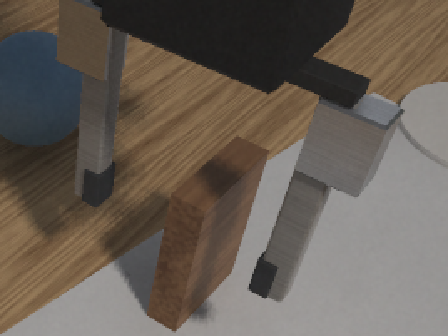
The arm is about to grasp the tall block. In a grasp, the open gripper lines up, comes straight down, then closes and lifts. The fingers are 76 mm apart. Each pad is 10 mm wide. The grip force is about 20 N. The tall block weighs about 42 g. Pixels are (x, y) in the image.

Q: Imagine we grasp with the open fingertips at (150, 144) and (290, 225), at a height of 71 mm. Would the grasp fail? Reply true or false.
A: false
